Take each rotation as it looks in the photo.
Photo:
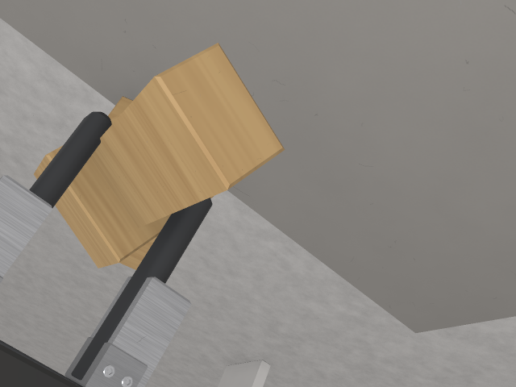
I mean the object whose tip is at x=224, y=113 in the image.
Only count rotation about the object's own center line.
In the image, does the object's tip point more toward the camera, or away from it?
toward
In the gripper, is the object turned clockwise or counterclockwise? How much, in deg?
22° clockwise
